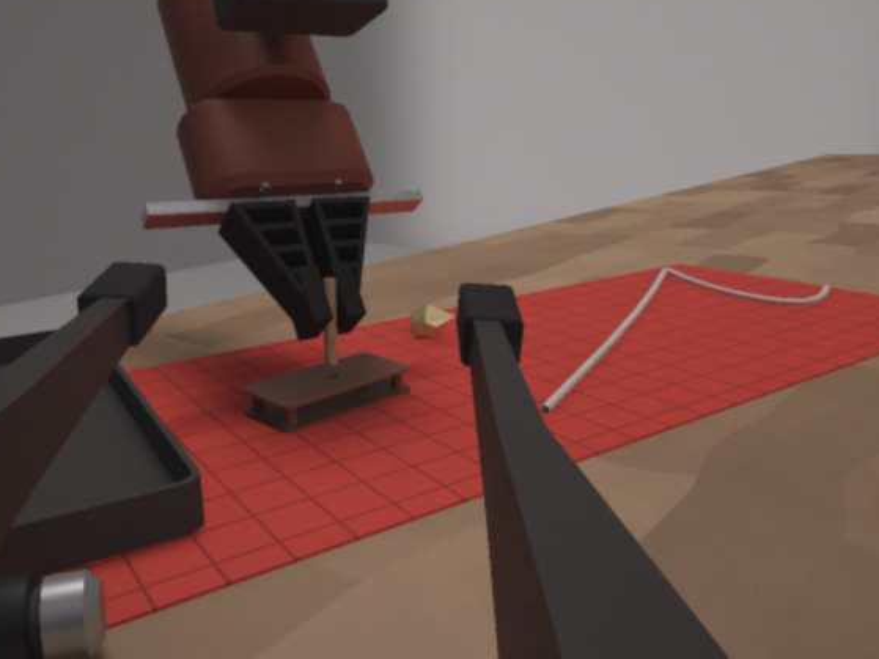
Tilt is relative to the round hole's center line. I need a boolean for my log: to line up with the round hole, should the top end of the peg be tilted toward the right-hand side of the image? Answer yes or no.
no
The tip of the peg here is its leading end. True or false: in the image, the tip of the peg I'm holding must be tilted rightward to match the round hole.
True
